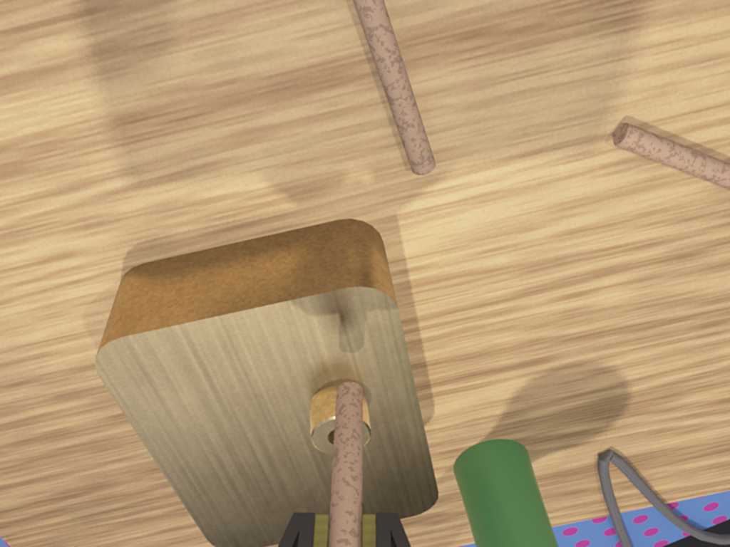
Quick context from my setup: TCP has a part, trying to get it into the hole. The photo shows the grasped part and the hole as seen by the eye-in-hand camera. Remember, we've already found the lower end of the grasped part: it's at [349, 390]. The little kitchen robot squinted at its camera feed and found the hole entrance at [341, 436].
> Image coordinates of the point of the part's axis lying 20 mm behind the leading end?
[347, 463]
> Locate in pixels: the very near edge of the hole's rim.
[340, 428]
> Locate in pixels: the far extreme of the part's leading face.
[350, 398]
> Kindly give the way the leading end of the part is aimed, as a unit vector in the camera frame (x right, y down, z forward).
[0.00, -0.53, 0.85]
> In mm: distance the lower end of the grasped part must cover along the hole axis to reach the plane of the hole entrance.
1.5 mm
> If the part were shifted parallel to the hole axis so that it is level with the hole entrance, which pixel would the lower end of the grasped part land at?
[349, 384]
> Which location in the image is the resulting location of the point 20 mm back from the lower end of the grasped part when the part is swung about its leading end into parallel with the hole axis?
[358, 469]
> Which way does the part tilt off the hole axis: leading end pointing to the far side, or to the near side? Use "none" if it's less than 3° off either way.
far side
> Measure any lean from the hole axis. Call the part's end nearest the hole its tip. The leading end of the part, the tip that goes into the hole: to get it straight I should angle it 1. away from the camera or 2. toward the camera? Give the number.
2
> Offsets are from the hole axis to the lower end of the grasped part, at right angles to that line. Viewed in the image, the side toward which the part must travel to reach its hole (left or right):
Left
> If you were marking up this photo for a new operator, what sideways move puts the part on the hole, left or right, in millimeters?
Left, 2.9 mm
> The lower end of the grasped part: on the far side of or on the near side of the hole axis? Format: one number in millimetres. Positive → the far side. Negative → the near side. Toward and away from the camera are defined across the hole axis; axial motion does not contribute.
-17.0
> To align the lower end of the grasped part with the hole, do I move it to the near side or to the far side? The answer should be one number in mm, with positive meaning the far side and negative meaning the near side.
17.0
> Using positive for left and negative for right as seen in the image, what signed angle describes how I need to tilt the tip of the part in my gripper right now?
5°
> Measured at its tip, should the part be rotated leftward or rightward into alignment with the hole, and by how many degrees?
Leftward, 5°
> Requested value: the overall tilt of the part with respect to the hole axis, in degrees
8°
